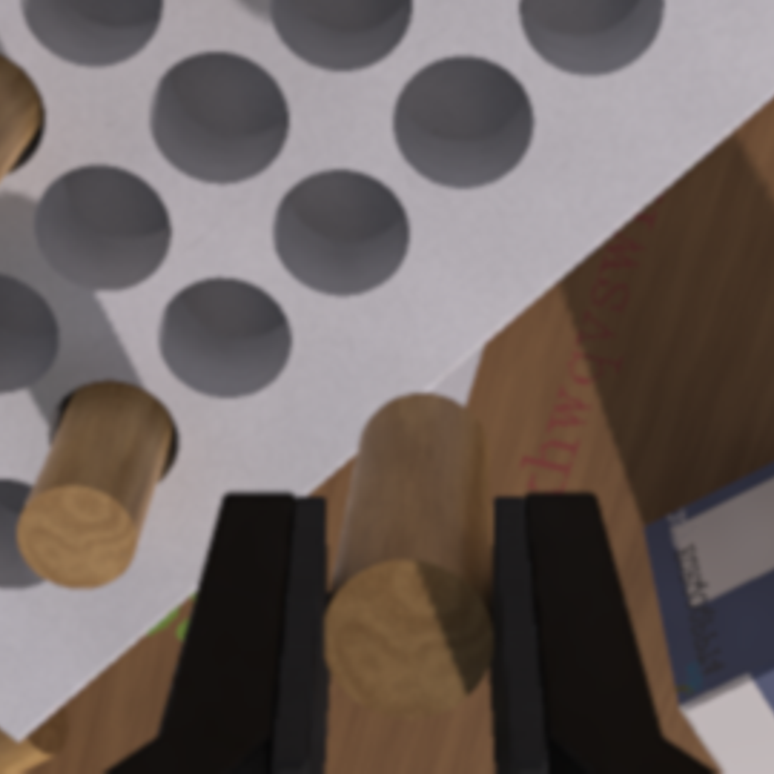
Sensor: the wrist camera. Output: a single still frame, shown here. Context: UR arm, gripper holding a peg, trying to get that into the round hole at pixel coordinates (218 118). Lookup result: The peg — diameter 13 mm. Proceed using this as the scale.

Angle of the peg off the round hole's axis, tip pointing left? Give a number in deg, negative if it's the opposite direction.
-3
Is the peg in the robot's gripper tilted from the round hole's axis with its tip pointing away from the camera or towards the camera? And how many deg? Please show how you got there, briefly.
If it were straight, the peg would be seen about 31° from end-on
It's seen about 22° from end-on
Its rear end leans 31 - 22 = 9° towards the camera, so its tip points away from the camera
So: away, 9 degrees
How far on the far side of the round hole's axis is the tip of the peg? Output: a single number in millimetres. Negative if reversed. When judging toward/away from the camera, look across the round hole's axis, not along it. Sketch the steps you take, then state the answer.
Tip at (423, 455), round hole at (218, 118)
Gap along the axis ≈ 31.5 mm
Pushed straight in, it lands at (426, 311)
Its miss has a component of 154.6 px away from the camera
Scale that way ≈ 8.1 px/mm
Offset = 154.6 / 8.1 = 19.1 mm
So: +19.1
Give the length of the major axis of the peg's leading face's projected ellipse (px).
133 px
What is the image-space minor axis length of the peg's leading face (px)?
125 px
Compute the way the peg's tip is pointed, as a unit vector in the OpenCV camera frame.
[0.04, -0.16, 0.99]
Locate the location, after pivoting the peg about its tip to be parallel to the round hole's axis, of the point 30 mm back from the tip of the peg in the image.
(418, 654)
